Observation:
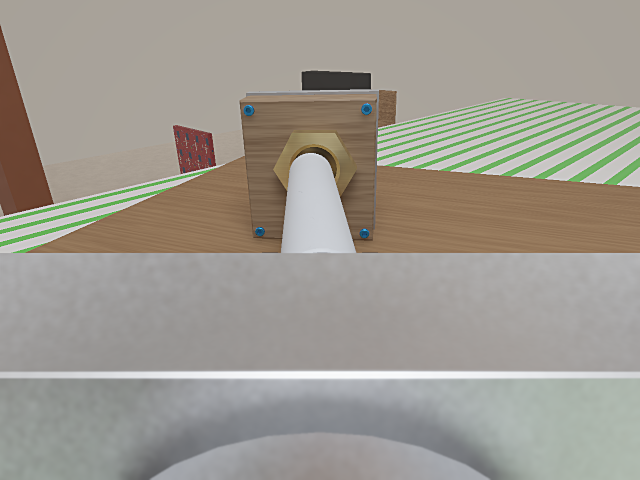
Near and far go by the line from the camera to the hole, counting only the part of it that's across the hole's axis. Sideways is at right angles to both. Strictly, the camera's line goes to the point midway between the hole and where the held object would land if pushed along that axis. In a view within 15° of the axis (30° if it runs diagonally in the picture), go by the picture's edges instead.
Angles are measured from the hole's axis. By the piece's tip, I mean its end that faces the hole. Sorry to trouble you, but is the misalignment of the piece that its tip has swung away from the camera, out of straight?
Yes

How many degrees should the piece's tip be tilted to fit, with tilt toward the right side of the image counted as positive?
6°

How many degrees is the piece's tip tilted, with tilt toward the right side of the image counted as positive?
-6°

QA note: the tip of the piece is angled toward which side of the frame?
Left

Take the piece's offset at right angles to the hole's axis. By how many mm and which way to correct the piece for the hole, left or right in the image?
0.9 mm right

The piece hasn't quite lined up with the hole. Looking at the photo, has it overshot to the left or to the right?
It has overshot to the left.
